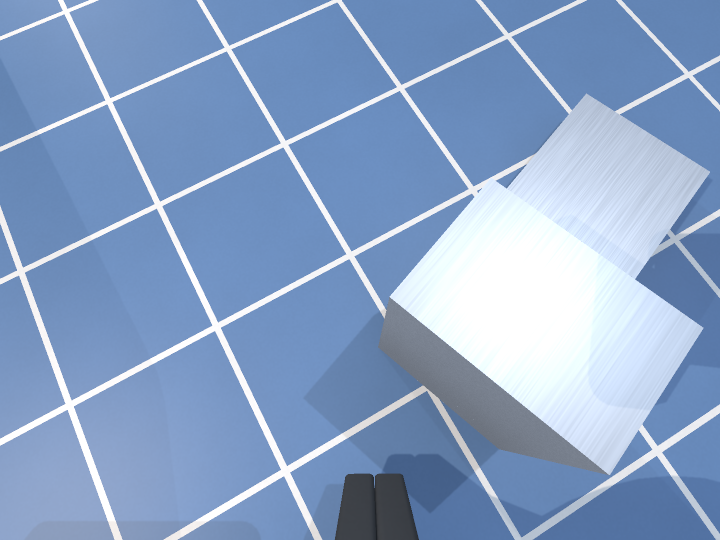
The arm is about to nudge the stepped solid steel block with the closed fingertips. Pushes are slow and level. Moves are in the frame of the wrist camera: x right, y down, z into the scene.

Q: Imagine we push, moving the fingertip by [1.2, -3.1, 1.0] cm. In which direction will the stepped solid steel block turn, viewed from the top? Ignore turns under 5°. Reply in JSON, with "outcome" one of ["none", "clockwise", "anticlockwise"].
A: {"outcome": "clockwise"}
